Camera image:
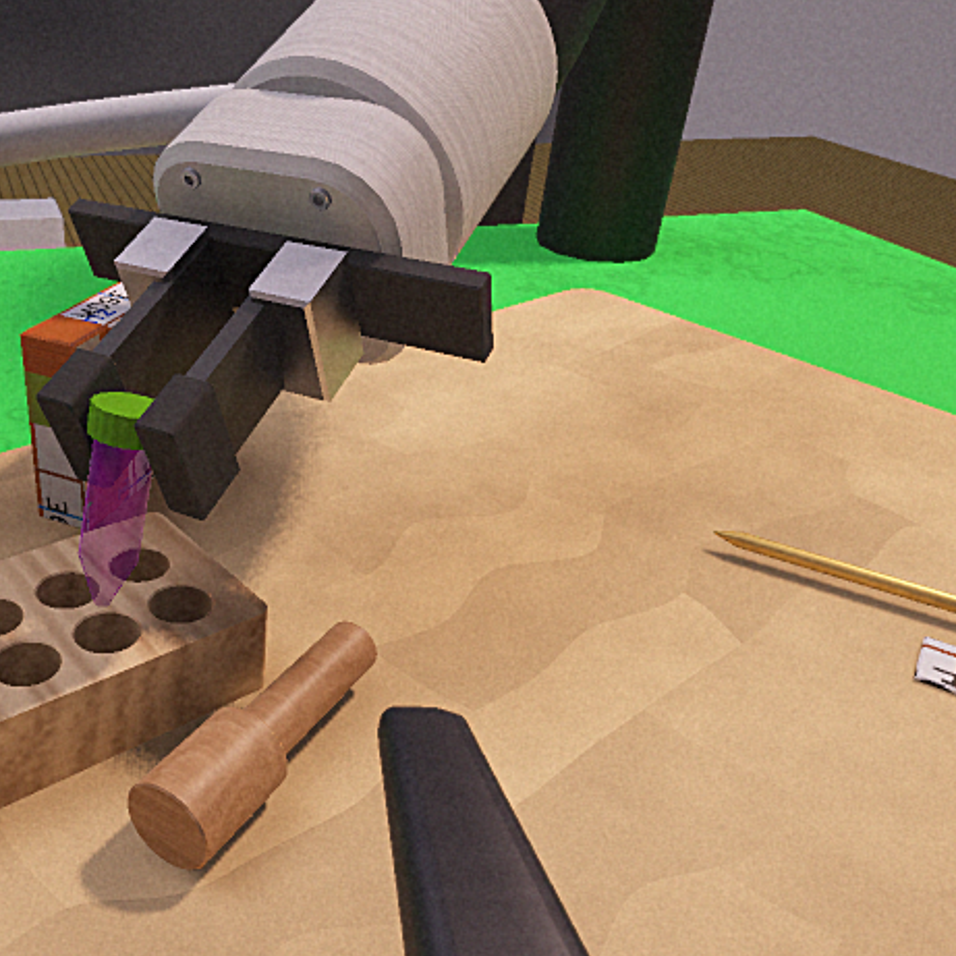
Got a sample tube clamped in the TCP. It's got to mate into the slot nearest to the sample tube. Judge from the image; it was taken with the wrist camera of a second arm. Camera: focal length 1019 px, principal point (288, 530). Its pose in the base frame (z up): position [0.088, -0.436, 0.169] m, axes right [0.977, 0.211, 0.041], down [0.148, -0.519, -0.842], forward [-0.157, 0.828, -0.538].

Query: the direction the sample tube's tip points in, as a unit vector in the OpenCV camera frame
[-0.20, 0.90, 0.39]
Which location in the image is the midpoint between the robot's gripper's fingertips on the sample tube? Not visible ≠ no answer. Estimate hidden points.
(120, 459)
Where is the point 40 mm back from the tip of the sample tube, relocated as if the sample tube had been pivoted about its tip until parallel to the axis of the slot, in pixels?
(90, 444)
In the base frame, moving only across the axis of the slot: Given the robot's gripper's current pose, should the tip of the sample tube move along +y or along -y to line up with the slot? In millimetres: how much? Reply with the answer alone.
-y, 0.2 mm
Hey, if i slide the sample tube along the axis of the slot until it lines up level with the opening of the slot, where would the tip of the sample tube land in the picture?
(103, 630)
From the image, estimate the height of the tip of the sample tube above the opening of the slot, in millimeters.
7.6 mm
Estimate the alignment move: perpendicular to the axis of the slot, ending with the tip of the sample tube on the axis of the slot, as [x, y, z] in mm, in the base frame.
[1.0, -0.2, 0.0]
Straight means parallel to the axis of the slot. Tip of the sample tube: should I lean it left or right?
Right.
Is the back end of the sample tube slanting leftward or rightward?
It slants rightward.
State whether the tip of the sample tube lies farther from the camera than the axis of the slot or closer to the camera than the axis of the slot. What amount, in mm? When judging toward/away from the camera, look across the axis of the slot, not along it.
Farther, 0.6 mm
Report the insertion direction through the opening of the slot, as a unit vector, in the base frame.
[0.00, 0.00, -1.00]
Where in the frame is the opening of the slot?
(107, 631)
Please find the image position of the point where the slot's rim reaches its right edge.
(140, 628)
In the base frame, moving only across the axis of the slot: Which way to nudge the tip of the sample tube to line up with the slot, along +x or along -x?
+x
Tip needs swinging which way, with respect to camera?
Away from the camera.
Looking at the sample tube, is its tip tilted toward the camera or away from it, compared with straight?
toward
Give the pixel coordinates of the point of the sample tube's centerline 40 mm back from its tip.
(126, 435)
